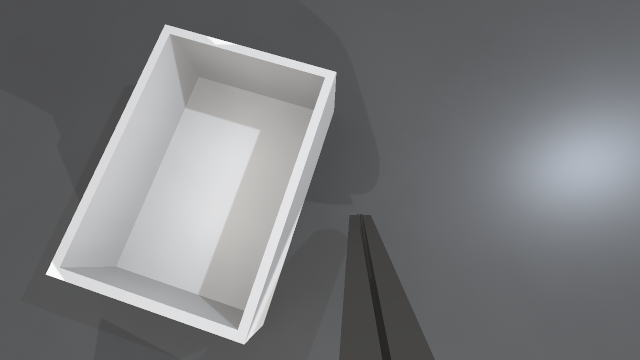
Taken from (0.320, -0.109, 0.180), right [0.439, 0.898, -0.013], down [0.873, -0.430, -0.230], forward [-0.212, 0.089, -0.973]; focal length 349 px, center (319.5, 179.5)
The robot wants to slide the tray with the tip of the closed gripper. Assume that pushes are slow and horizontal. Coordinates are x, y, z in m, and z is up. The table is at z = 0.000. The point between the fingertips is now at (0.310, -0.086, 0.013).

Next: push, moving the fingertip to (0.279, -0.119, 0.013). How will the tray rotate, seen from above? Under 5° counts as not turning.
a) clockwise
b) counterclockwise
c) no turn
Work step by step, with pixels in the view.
The push goes from (359, 222) to (267, 194).
In the view, it goes mostly left.
The center of mass is at (218, 180).
The push's line passes through the center of mass.
Pushing left, through the center of mass, slides it with almost no turn.
Answer: c

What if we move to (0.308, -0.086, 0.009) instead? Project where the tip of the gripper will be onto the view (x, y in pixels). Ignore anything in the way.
(355, 219)
